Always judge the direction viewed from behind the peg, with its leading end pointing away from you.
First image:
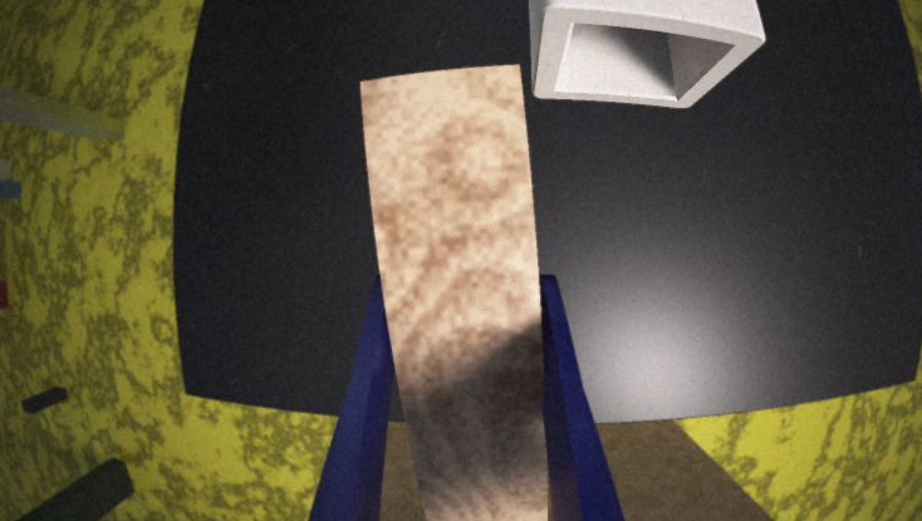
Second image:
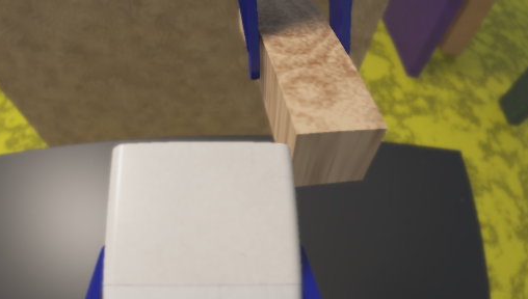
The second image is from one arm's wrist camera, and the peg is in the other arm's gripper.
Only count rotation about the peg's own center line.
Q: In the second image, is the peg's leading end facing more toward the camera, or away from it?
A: toward

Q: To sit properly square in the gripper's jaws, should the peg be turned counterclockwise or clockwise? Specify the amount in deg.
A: 0°

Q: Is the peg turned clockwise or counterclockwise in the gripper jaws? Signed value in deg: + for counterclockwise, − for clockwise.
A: 0
